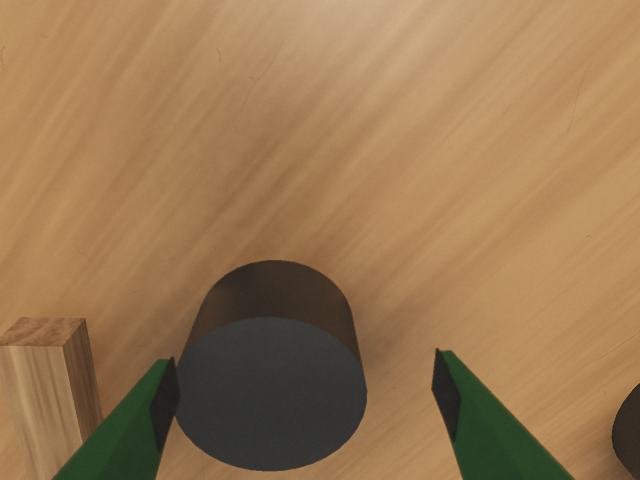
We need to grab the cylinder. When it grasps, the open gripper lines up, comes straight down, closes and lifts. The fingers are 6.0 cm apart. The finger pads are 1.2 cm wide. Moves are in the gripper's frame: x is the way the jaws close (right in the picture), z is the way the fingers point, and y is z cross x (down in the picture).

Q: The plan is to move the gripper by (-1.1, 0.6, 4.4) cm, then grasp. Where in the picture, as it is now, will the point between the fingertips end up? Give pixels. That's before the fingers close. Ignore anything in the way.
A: (271, 301)

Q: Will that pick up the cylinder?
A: Yes.
